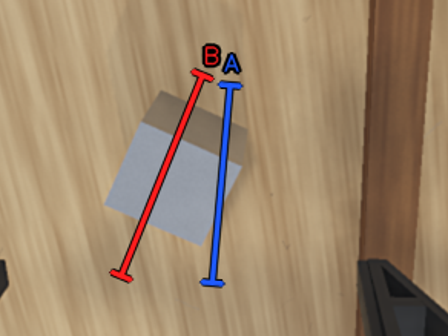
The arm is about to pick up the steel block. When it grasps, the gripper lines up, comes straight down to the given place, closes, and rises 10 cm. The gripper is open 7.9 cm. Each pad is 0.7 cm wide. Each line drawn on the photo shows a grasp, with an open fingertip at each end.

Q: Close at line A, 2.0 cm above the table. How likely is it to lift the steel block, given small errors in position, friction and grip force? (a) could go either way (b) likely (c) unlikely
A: c
